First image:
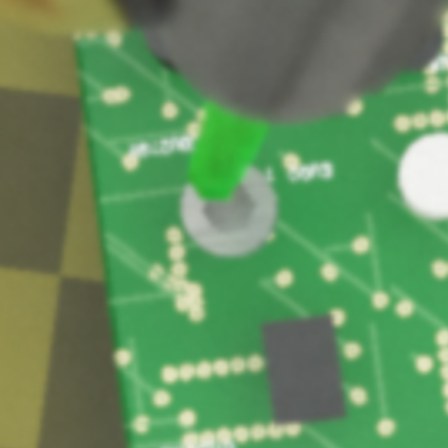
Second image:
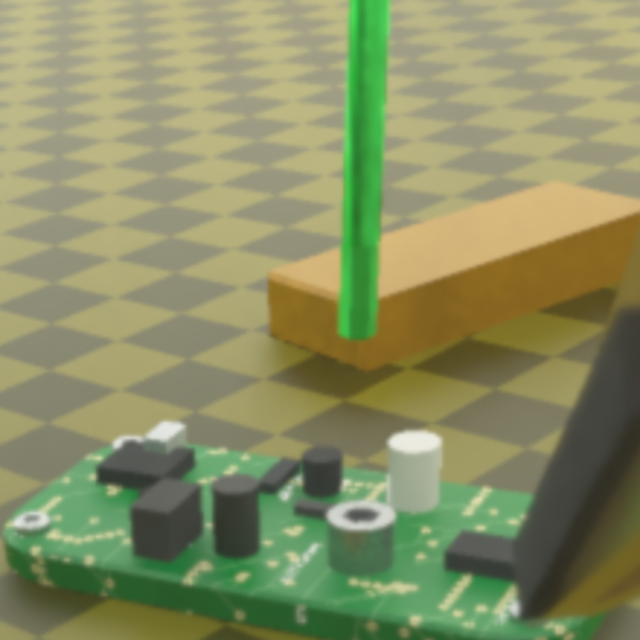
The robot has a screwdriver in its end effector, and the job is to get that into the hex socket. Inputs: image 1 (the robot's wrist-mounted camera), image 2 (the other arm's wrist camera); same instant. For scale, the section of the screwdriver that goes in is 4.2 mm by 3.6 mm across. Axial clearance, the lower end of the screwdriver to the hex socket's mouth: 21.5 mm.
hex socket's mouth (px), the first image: x=228, y=207
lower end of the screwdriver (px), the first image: x=213, y=177
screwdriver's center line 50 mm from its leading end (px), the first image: x=250, y=82
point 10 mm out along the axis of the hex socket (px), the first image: x=222, y=198
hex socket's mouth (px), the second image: x=361, y=515
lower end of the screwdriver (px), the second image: x=357, y=336
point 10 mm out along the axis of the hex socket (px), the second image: x=362, y=435
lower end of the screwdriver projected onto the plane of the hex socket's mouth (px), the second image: x=354, y=514
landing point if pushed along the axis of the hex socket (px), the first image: x=227, y=197
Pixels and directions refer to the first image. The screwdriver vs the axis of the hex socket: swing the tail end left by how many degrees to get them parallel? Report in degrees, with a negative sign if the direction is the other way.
5.6
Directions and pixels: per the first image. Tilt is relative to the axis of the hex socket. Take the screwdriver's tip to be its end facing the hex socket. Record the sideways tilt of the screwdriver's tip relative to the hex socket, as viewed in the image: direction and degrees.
Left, 5.6°
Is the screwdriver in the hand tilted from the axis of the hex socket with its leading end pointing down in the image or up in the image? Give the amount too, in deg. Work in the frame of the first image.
down, 1.6°
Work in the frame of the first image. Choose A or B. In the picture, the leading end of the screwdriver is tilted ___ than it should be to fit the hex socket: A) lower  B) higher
A
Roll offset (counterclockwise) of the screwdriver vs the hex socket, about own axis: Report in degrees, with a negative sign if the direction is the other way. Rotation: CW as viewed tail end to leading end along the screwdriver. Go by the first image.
-4.1
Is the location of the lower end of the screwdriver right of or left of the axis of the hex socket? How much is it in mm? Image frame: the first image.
left, 0.1 mm
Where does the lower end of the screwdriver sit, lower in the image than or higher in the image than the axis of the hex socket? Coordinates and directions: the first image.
higher
